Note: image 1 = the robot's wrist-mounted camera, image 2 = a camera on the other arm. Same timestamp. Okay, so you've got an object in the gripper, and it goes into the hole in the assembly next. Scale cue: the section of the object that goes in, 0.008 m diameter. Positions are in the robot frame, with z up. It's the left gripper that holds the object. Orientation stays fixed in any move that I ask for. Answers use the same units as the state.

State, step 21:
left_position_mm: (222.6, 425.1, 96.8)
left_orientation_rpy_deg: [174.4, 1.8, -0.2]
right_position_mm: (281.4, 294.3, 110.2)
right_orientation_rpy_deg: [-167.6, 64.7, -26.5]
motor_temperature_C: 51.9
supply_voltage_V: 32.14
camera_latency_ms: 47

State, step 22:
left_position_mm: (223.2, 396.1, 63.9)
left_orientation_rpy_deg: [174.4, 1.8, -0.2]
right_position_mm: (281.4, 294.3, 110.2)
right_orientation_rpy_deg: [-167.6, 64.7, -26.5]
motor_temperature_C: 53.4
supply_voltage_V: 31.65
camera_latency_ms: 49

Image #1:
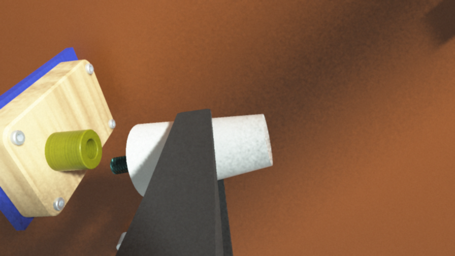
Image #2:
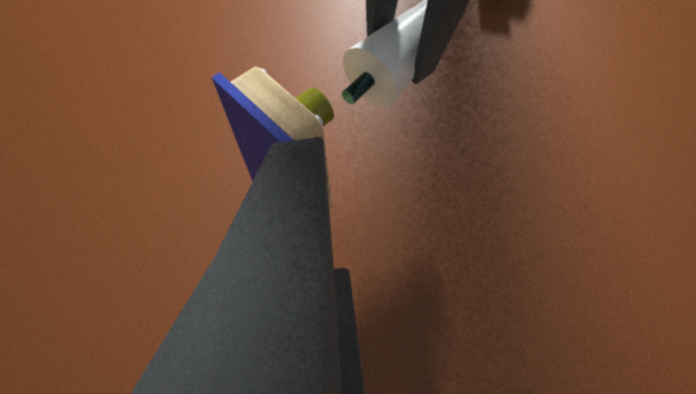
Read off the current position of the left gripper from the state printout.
(223.2, 396.1, 63.9)
